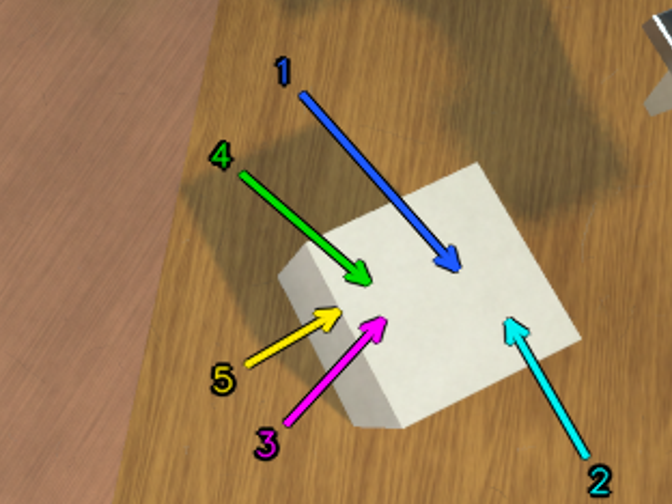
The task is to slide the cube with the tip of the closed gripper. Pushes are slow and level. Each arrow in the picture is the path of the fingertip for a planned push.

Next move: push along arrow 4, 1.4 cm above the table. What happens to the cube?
It slides along with almost no turn.
